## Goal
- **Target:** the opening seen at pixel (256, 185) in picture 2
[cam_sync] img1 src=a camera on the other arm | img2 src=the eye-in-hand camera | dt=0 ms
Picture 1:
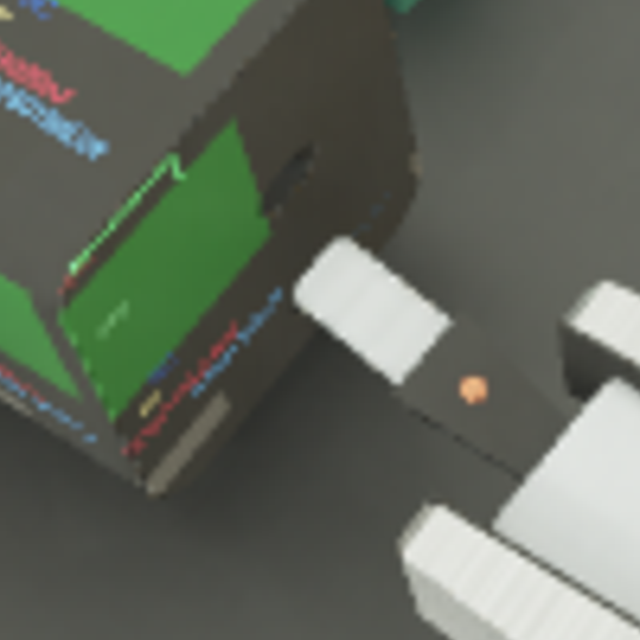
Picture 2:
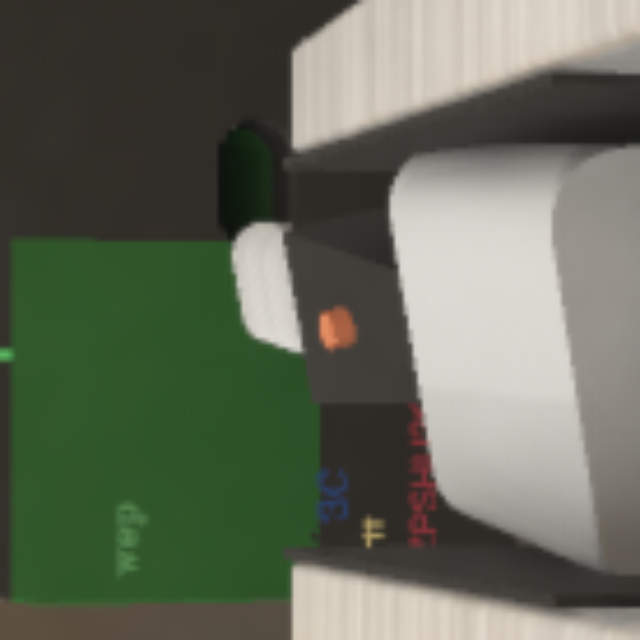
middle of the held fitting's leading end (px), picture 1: (321, 269)
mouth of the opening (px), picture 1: (288, 181)
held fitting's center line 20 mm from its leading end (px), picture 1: (450, 373)
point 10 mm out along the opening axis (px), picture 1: (356, 221)
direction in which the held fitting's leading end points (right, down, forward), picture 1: [-0.76, -0.52, 0.39]
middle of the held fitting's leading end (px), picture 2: (266, 282)
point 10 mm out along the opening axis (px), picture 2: (301, 171)
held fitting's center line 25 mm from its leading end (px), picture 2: (399, 313)
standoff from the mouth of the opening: 12.1 mm
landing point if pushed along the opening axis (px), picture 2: (214, 291)
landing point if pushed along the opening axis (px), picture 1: (237, 219)
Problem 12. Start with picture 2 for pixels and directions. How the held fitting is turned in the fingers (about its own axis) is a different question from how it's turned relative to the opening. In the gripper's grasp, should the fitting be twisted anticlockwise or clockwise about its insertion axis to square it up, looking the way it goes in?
Clockwise
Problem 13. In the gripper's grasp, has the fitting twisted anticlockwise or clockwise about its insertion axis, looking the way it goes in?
Anticlockwise
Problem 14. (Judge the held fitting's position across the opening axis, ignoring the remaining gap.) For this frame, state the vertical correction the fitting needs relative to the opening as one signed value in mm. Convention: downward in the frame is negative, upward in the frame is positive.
+7.3 mm
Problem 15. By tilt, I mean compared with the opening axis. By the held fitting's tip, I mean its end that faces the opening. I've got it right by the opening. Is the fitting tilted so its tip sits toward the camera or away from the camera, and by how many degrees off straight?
Tip away from the camera, 2.0°
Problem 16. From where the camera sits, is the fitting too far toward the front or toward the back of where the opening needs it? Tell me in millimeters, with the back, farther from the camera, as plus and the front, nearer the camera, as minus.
-5.4 mm
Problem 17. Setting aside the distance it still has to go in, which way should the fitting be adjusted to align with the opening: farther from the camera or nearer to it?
Farther
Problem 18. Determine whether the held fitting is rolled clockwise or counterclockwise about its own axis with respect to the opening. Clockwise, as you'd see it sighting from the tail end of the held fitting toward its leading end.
counterclockwise
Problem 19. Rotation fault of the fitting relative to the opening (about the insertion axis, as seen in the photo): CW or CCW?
CCW
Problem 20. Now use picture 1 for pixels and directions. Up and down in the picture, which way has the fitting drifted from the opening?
Down
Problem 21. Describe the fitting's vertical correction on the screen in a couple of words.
Move it up
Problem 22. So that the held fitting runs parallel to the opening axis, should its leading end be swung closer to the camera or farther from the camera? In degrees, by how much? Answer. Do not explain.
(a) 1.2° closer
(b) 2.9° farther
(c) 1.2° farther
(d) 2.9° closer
d
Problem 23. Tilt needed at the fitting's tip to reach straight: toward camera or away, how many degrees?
Toward, 2.9°
